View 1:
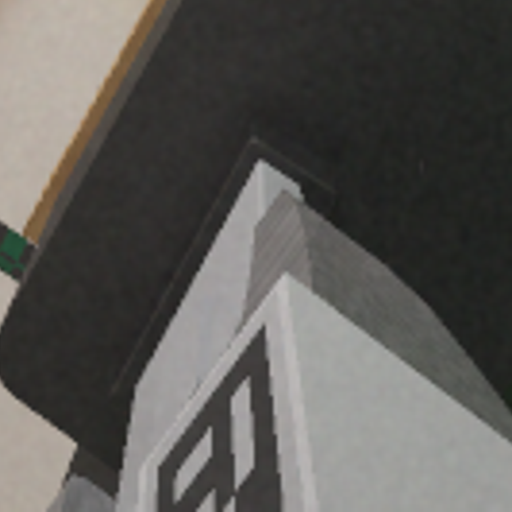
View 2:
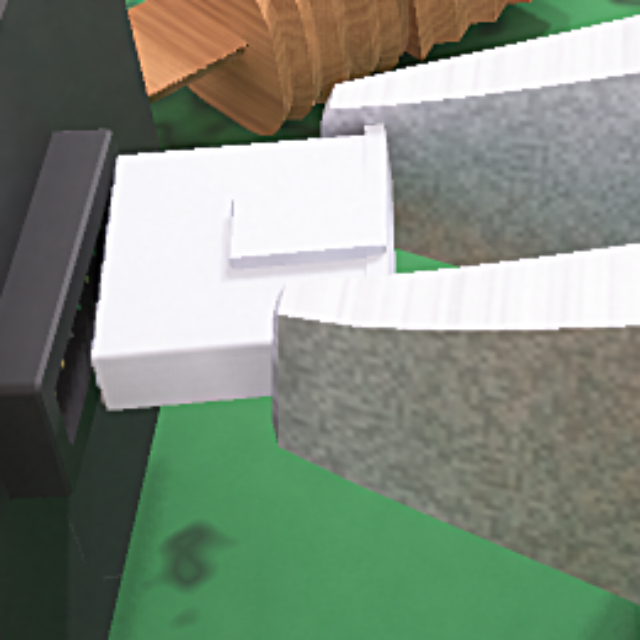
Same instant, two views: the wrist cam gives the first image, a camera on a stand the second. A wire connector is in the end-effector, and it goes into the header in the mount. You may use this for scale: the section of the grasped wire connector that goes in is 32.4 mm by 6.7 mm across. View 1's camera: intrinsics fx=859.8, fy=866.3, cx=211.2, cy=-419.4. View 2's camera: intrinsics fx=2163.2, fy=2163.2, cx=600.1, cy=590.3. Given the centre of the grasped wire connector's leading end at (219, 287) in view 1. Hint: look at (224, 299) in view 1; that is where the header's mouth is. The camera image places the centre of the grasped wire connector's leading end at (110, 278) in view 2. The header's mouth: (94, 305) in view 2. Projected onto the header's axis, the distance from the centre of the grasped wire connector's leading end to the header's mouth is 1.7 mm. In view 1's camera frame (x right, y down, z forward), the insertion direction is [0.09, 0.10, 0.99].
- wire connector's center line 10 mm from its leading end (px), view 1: (217, 338)
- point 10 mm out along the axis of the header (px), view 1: (218, 358)
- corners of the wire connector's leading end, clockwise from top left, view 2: (116, 153), (129, 208), (105, 413), (89, 358)
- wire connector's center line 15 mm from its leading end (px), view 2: (264, 264)
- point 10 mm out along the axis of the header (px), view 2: (195, 302)
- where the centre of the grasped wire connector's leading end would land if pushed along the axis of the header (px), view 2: (93, 278)
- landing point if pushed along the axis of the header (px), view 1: (220, 278)

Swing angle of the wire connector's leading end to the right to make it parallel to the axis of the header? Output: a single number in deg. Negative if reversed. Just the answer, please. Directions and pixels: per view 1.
2

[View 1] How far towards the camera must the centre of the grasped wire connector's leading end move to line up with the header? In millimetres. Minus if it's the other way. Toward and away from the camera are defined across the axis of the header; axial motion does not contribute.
-2.5

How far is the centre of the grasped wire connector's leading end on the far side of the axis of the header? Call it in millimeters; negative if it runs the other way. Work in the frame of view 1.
-2.5

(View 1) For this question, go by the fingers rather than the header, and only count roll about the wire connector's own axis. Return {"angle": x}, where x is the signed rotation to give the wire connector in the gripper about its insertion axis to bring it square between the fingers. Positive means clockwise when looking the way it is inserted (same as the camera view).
{"angle": 7}

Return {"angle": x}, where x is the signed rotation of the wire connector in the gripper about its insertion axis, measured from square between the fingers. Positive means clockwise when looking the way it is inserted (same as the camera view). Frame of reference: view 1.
{"angle": -7}

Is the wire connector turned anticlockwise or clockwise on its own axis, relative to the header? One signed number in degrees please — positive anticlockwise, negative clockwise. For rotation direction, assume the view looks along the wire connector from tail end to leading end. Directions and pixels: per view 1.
-1

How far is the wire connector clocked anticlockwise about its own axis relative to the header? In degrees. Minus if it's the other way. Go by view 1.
-1

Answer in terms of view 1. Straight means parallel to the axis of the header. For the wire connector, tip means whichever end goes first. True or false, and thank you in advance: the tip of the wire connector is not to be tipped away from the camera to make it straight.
True

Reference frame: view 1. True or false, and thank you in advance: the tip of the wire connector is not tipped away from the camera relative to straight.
False

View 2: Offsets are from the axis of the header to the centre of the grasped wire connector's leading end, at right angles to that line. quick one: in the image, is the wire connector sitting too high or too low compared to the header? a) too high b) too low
a

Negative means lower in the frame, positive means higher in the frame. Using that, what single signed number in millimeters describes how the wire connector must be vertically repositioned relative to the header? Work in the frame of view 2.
-2.6 mm
